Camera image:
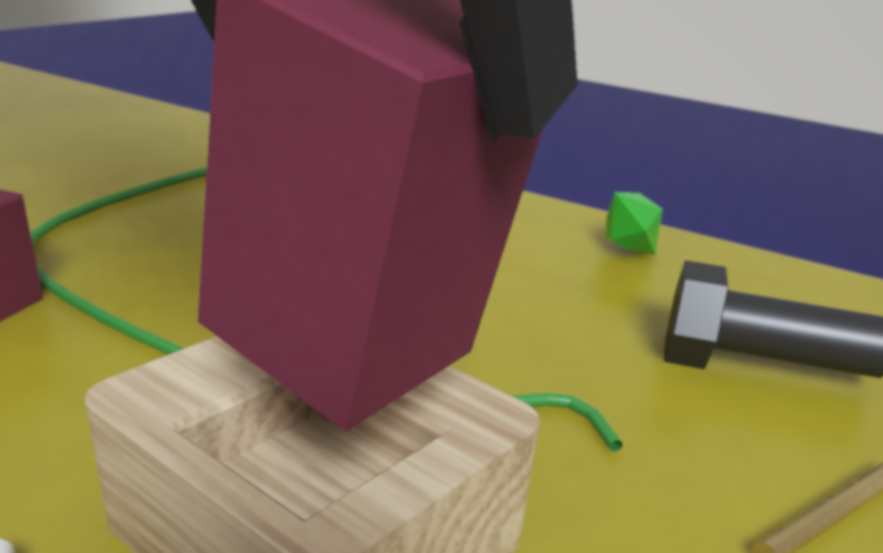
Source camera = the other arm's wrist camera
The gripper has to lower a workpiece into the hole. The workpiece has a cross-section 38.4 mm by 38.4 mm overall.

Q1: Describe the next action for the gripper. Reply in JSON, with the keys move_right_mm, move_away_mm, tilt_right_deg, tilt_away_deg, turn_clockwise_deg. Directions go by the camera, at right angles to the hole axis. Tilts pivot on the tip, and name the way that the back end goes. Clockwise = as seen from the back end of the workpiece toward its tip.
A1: {"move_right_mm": -5.6, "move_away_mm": 2.1, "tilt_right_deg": -8, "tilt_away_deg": 8, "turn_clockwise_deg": 4}
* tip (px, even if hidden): [339, 341]
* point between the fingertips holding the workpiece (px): [402, 104]
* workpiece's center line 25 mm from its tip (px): [360, 230]
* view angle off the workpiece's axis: 54°
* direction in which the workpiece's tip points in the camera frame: [-0.23, 0.76, 0.61]
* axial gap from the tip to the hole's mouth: 21.8 mm
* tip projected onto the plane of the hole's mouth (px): [338, 431]
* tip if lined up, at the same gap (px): [311, 335]
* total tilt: 12°
